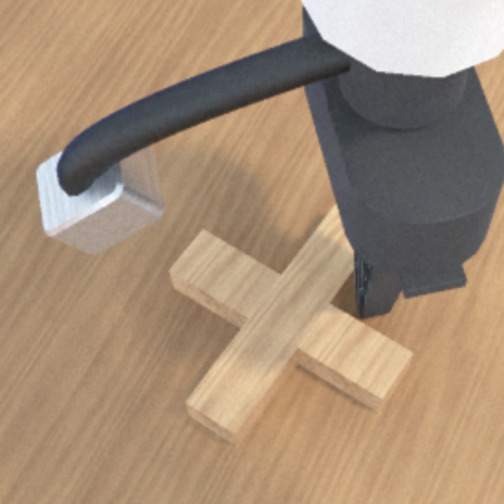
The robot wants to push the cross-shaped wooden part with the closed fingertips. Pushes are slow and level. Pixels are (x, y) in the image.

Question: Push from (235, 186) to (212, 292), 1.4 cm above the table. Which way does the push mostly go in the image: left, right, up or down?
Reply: down

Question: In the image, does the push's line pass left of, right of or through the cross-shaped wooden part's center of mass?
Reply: Left of it

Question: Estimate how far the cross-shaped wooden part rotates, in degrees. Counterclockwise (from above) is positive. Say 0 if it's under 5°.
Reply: 26
